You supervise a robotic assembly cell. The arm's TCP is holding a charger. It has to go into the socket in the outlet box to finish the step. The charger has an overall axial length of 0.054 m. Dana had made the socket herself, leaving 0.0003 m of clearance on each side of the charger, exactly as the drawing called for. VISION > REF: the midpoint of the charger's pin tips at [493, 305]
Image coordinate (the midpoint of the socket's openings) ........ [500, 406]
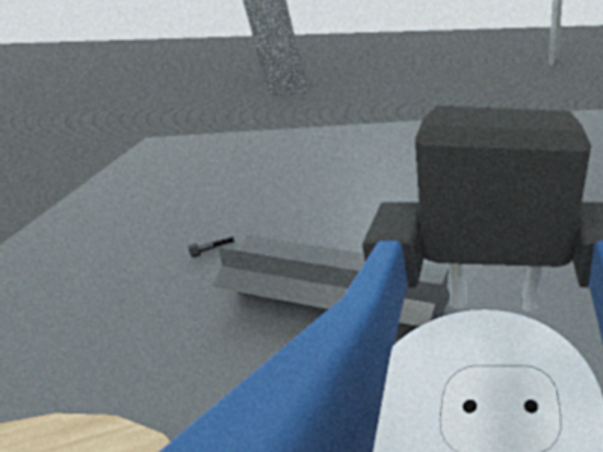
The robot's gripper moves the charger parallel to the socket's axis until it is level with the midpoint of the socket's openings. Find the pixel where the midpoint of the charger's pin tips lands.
[494, 395]
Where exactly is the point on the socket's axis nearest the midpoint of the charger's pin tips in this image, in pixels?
[500, 315]
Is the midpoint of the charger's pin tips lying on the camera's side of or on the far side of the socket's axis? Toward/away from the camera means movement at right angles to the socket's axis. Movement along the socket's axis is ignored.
far side
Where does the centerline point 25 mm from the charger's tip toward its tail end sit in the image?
[497, 230]
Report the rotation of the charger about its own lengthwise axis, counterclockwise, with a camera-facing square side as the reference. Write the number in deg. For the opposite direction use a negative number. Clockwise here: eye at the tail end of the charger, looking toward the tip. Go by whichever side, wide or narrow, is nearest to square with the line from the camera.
2
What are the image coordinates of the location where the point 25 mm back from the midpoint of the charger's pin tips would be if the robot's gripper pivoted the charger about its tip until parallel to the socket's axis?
[493, 230]
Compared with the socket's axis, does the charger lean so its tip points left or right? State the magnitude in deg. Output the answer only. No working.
2 degrees left
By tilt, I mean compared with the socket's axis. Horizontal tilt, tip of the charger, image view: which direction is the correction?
Right
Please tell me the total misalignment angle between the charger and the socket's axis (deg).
2
